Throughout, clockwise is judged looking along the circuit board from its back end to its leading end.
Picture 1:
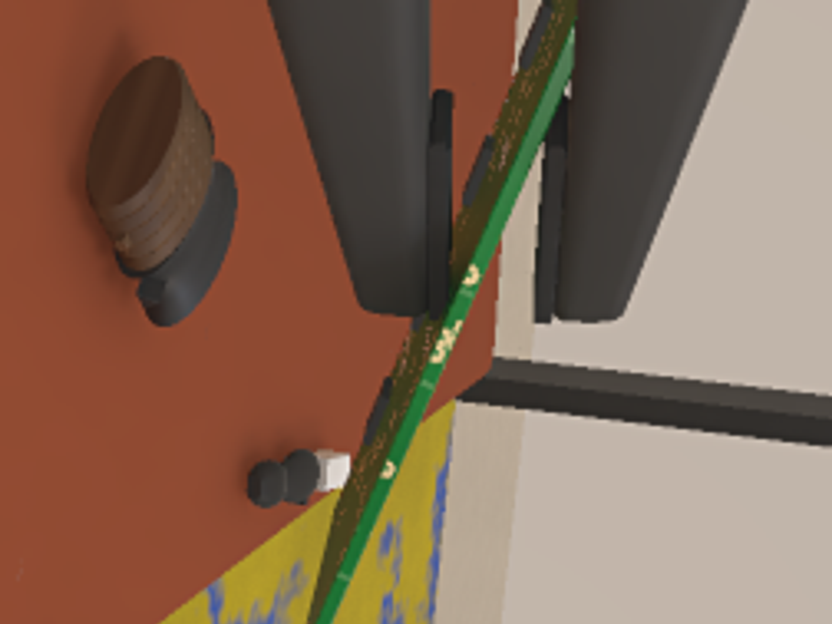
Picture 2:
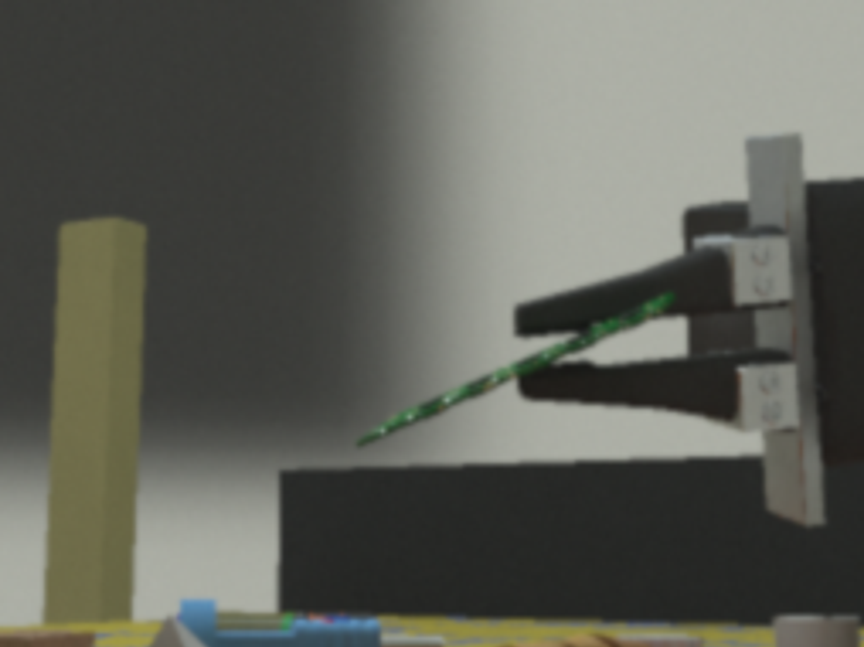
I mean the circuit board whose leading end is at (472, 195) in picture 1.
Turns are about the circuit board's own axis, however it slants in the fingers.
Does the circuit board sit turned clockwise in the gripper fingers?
Yes

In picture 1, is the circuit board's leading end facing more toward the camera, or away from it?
Away
